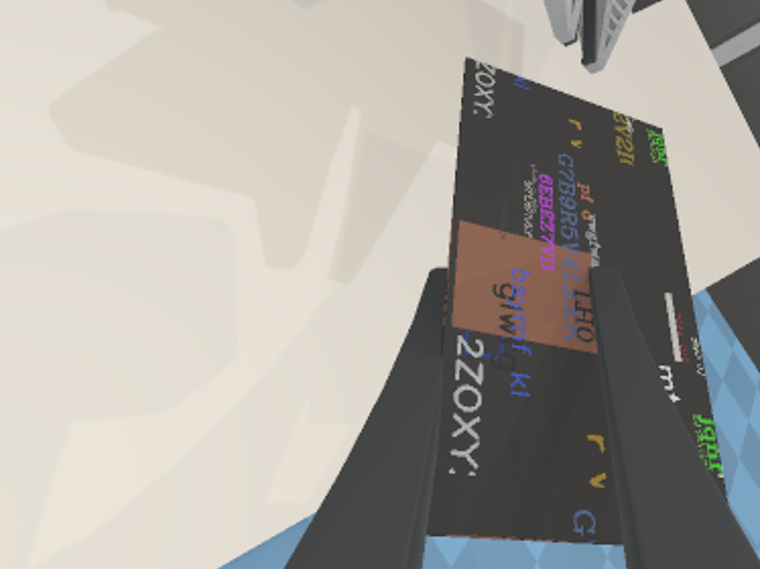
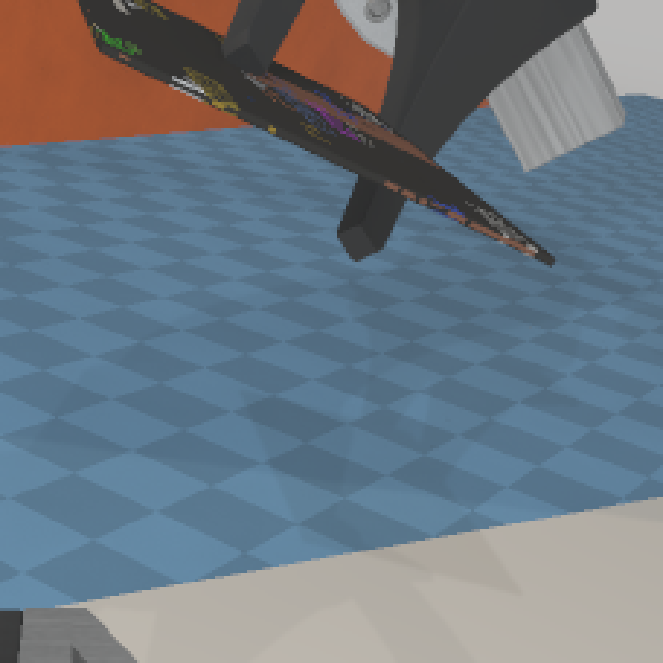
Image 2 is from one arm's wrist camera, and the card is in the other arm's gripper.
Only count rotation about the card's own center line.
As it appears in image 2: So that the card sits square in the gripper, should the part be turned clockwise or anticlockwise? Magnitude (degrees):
29.0 degrees clockwise
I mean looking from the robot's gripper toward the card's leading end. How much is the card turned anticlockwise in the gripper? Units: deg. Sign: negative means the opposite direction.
-29.0
